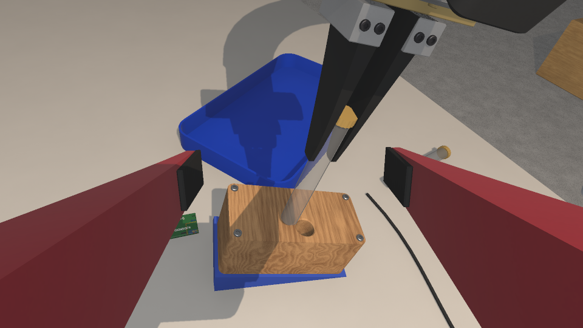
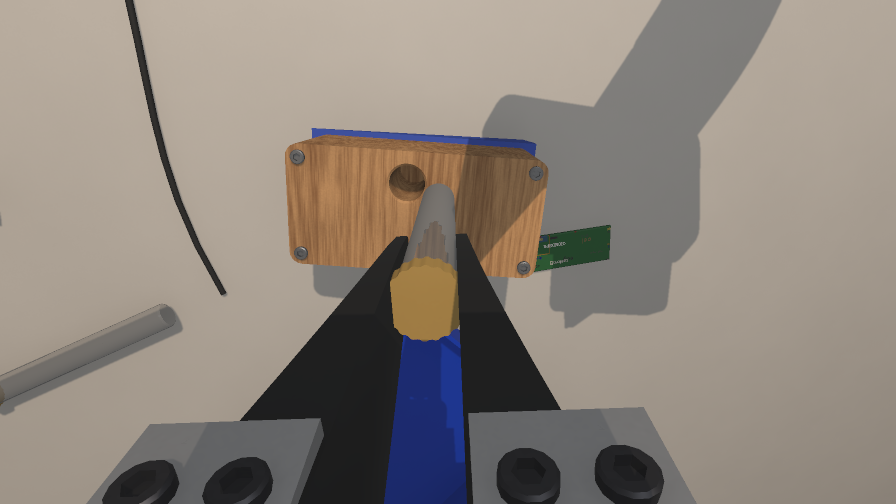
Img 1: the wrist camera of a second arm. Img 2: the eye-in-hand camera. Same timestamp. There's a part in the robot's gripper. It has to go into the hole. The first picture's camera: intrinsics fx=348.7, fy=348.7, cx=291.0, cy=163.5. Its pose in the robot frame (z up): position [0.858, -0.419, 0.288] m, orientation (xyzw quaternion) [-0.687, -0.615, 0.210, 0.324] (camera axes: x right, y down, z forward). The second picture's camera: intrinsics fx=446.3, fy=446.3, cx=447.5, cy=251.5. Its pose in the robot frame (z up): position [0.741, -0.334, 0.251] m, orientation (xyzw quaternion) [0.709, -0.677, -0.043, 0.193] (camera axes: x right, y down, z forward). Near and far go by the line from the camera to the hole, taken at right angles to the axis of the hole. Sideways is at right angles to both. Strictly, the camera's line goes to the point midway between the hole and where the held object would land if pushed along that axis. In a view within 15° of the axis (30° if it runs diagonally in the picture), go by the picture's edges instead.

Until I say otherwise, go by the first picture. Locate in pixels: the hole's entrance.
(305, 227)
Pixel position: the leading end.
(288, 218)
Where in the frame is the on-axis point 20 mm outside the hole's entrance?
(314, 211)
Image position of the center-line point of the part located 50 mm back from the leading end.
(311, 176)
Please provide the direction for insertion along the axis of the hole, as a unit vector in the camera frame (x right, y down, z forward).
[-0.31, 0.70, 0.65]
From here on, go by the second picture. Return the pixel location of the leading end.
(438, 198)
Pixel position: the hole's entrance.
(406, 183)
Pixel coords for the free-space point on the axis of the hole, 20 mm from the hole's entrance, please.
(402, 193)
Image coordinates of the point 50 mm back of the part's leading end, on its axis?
(434, 229)
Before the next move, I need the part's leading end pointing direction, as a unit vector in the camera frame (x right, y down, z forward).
[0.01, -0.31, 0.95]
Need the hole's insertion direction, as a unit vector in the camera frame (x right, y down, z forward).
[0.00, -0.32, 0.95]
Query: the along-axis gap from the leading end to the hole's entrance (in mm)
3.2 mm
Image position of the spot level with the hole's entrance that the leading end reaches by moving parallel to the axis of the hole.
(438, 197)
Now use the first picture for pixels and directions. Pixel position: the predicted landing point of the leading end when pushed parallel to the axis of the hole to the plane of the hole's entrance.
(287, 221)
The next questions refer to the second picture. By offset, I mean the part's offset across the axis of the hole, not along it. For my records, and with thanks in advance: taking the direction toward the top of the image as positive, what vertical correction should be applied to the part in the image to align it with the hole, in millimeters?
+5.8 mm
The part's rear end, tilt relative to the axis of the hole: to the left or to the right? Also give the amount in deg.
Left, 0.1°
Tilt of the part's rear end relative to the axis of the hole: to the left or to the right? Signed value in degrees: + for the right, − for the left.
-0.1
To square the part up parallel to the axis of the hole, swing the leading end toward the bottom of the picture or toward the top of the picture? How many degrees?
Up, 0.6°
